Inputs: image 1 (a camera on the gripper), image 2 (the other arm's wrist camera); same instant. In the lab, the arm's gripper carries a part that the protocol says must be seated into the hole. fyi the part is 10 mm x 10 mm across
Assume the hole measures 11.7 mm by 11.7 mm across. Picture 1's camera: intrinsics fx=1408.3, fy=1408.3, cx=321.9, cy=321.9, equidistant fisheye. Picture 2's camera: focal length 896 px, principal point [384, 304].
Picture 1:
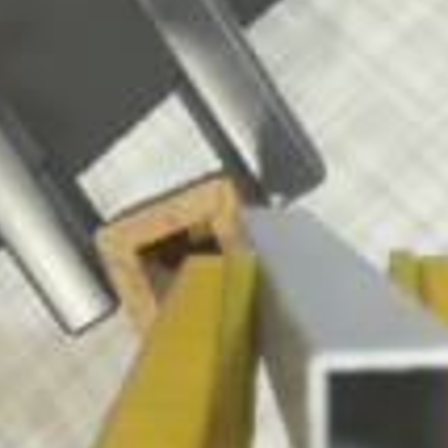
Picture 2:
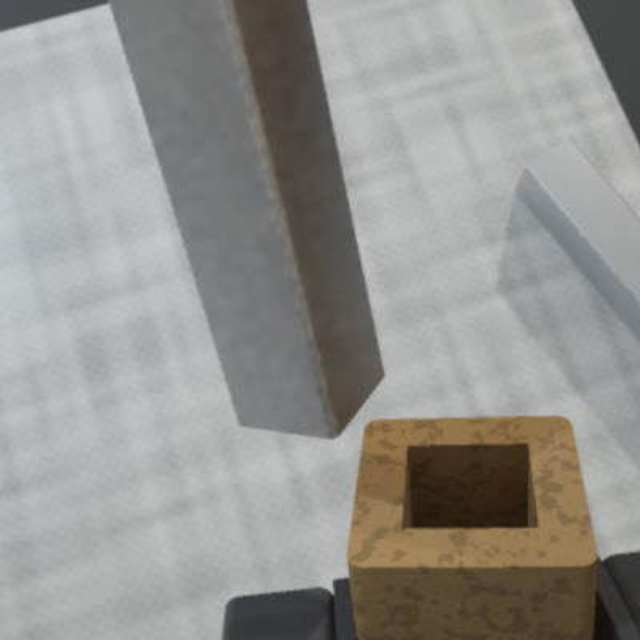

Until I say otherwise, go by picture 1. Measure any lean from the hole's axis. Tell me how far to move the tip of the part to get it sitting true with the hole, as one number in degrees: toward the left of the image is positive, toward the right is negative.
-5.6°
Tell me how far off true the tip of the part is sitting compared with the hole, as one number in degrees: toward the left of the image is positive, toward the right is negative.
5.6°
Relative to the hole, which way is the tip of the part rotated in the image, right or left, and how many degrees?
Left, 5.6 degrees
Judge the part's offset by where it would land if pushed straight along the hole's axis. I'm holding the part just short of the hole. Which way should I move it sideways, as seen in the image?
Left.
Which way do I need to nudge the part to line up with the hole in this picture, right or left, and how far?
Left, 12 mm
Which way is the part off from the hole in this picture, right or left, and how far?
Right, 12 mm
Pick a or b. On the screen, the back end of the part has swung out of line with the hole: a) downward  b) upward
b
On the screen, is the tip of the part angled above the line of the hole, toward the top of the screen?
No
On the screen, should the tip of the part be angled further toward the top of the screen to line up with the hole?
Yes
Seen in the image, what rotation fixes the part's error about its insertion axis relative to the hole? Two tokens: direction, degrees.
anticlockwise 21.4
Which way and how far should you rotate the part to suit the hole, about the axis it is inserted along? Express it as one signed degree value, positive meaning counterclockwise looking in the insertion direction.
+21.4°
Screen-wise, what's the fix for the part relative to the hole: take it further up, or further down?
Take it further down on the screen.
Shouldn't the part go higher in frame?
No
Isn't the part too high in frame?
Yes
